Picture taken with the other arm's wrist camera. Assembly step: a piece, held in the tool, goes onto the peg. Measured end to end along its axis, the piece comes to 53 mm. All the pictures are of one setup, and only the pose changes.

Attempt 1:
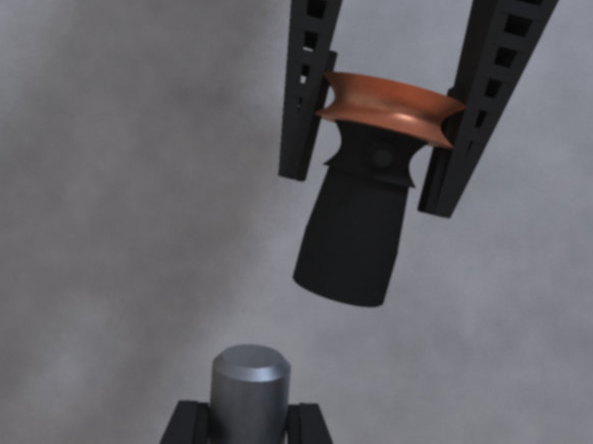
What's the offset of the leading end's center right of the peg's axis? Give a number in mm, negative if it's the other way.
19.0

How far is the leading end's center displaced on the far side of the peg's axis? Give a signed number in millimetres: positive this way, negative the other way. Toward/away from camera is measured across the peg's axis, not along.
24.5

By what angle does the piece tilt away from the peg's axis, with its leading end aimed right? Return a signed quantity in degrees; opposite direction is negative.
-10
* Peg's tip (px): (252, 355)
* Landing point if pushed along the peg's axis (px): (334, 327)

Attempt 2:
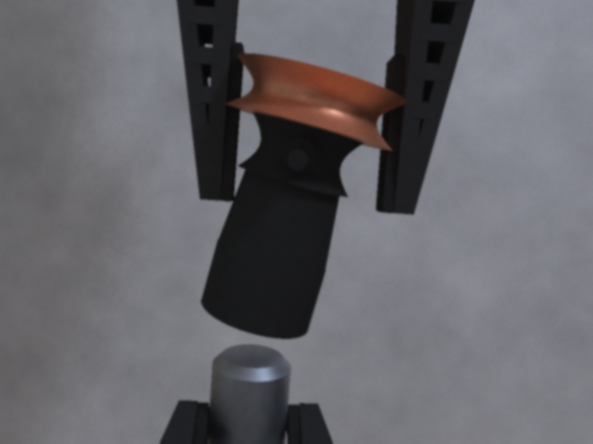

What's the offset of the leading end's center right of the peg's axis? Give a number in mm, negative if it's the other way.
-0.2

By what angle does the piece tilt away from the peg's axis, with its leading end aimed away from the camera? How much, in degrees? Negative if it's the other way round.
0

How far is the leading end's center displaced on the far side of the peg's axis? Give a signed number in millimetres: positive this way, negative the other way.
0.0

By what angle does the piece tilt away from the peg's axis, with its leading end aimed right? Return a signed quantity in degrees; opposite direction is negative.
-12
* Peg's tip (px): (252, 355)
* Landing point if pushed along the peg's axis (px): (251, 355)

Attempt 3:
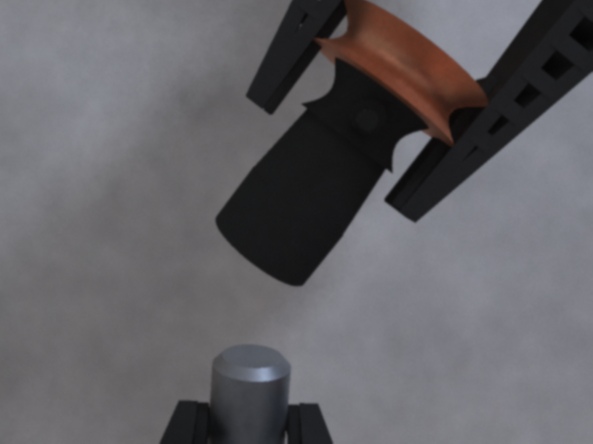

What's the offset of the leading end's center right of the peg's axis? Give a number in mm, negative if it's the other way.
-0.1

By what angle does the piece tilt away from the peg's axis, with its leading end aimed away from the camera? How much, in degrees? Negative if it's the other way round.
6

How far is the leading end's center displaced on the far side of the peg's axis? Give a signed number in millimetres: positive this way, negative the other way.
2.1

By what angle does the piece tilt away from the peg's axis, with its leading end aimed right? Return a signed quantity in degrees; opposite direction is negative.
-33
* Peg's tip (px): (252, 355)
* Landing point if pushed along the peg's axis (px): (252, 352)

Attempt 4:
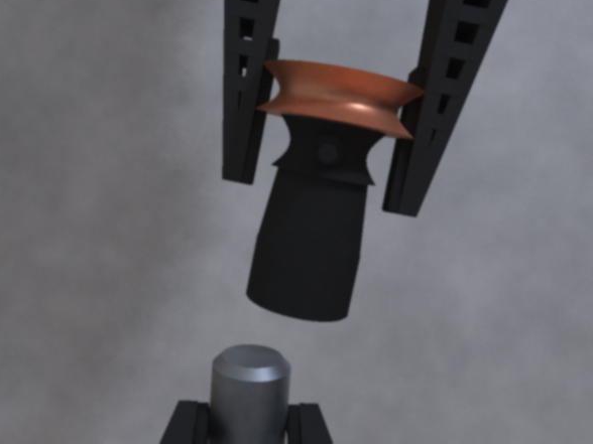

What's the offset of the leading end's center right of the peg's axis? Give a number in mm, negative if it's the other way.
9.1

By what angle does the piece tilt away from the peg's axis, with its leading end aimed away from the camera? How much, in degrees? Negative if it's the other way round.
0

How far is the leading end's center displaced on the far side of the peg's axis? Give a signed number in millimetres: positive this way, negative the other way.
8.6

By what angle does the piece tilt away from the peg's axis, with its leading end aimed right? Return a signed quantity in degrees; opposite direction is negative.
-7
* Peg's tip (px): (252, 355)
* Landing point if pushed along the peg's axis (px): (293, 344)

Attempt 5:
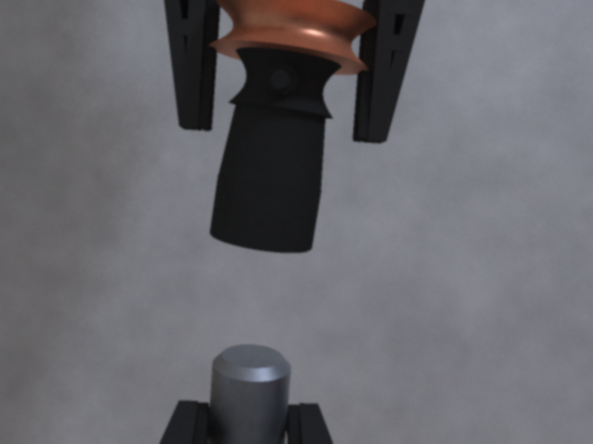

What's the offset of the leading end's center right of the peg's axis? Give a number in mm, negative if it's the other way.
0.0

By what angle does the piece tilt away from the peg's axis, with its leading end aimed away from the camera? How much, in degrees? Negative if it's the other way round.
0

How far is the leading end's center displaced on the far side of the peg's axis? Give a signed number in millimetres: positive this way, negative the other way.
10.6

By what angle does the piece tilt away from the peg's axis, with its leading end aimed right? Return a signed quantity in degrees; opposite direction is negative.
-5
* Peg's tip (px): (252, 355)
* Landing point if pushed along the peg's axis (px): (253, 338)

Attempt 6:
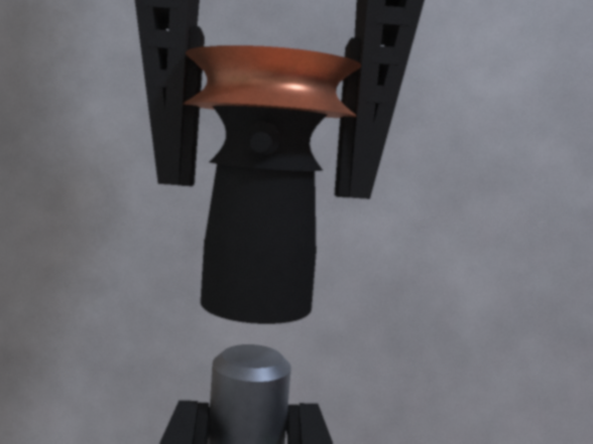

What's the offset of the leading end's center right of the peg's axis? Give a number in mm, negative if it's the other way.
0.0

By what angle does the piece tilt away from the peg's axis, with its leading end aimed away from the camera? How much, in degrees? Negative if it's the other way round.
0

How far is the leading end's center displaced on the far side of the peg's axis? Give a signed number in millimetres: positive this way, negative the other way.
0.0

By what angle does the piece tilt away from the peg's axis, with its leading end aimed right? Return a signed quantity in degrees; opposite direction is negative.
0
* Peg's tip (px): (252, 355)
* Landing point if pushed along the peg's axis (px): (252, 355)

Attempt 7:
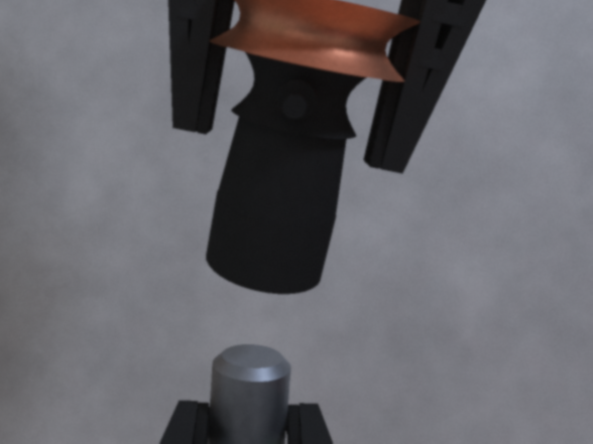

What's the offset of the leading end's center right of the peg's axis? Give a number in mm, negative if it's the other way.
1.0

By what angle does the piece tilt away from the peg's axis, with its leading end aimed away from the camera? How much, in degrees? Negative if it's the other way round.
11

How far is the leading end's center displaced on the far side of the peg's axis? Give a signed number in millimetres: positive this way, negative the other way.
-5.1

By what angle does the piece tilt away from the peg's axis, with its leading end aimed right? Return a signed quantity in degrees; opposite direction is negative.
-7
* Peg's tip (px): (252, 355)
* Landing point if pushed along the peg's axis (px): (256, 365)

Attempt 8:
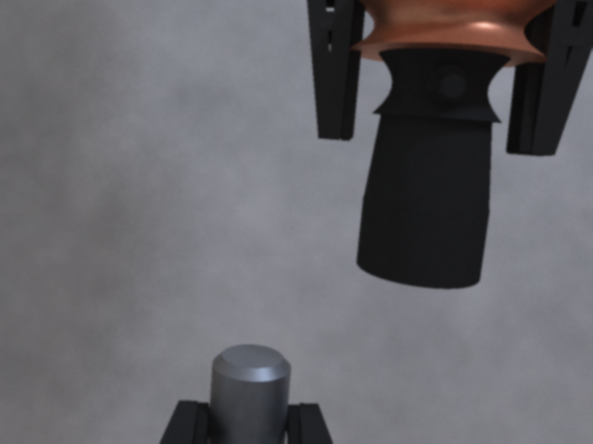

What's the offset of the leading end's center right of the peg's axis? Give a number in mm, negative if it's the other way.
32.9

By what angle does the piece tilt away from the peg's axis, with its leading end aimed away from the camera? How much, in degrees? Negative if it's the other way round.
2

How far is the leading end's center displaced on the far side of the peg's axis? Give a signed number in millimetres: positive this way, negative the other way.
-3.4

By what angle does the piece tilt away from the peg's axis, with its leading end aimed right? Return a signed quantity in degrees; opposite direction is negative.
-1
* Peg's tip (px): (252, 355)
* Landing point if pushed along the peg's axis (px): (405, 380)
